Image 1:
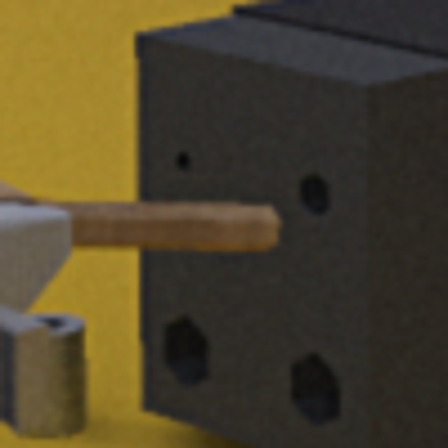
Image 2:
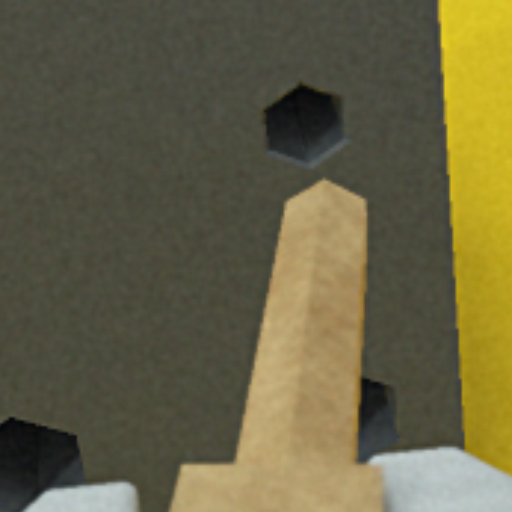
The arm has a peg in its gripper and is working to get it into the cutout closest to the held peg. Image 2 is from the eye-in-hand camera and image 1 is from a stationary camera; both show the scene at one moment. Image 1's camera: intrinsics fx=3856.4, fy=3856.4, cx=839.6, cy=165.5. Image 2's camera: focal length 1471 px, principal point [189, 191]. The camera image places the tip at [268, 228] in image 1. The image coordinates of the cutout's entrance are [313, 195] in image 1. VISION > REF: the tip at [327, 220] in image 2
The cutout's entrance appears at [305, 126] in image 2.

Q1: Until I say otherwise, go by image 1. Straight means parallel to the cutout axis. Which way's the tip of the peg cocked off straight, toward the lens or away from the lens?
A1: Toward

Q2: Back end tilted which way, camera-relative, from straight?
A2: Away from the camera.

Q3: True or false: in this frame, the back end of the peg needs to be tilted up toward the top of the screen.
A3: False

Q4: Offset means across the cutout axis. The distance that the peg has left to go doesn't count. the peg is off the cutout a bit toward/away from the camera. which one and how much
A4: away, 1 mm

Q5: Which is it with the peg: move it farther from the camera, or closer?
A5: Move it closer to the camera, 1 mm.

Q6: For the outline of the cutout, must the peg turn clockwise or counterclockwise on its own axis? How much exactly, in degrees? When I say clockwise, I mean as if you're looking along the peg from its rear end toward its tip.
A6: Counterclockwise, 3°
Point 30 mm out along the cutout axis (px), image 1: [180, 227]
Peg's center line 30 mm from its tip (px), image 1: [114, 225]
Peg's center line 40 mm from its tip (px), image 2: [297, 466]
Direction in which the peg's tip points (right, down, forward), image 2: [0.13, -0.36, 0.92]
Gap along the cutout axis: 11 mm
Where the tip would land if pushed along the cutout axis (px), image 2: [310, 162]
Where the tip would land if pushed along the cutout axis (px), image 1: [314, 217]

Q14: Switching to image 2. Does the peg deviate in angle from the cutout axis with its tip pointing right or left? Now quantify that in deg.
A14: Right, 8°

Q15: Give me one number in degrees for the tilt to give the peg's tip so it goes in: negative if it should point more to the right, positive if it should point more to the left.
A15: +8°
